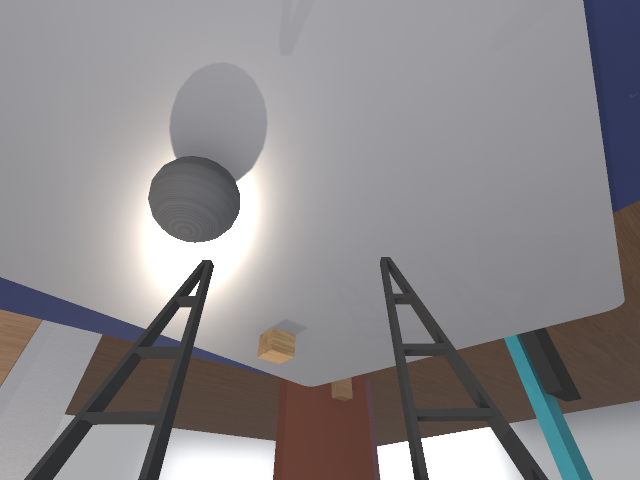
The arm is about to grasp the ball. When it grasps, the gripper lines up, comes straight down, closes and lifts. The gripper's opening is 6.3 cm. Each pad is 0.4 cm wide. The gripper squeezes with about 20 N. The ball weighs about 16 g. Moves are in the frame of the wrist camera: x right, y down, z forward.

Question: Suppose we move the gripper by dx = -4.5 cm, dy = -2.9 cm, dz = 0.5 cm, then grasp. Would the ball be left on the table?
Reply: Yes.
